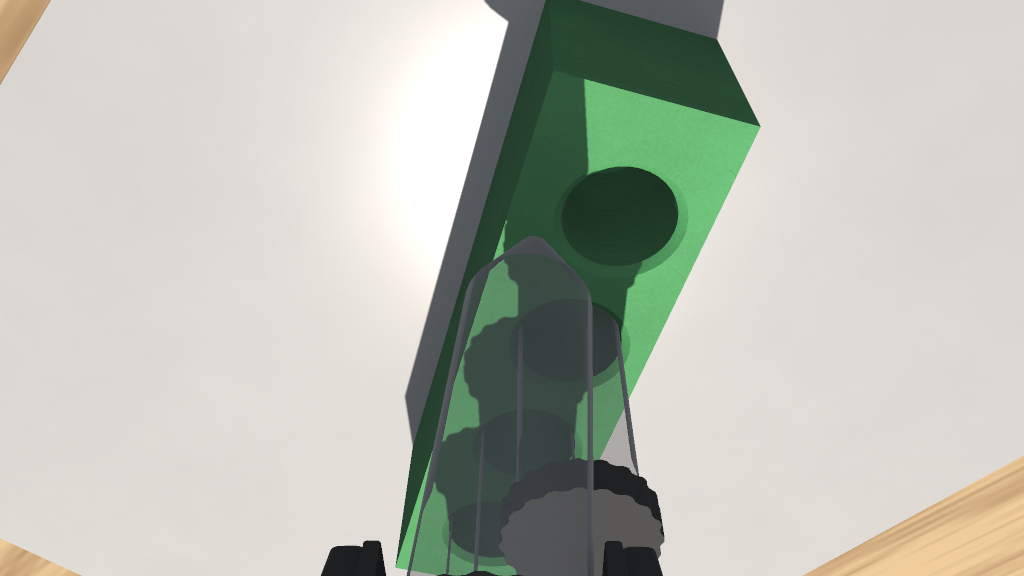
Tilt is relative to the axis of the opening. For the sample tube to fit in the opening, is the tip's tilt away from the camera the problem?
Yes
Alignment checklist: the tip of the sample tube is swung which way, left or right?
right
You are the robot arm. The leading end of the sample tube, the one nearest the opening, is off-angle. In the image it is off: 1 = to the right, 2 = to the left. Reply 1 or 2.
1
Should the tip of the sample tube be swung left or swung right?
It should be swung left.
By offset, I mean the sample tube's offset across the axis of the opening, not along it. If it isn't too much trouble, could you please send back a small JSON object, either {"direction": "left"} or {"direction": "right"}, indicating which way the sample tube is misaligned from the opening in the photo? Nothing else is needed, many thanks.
{"direction": "left"}
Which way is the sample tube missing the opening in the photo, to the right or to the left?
It's missing it to the left.
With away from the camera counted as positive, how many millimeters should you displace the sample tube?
-1 mm
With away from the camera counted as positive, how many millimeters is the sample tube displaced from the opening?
1 mm
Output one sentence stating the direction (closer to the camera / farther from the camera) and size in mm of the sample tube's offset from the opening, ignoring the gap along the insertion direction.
The sample tube is 1 mm farther from the camera.
